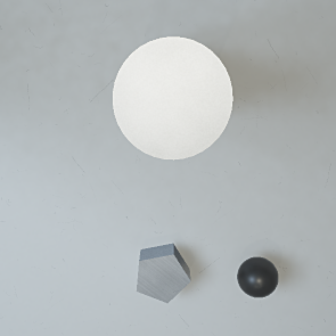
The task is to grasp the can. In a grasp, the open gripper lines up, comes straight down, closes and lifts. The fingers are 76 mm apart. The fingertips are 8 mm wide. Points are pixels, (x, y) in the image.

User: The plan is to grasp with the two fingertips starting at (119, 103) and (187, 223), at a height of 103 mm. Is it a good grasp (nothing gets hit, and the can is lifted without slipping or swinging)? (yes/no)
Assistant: no
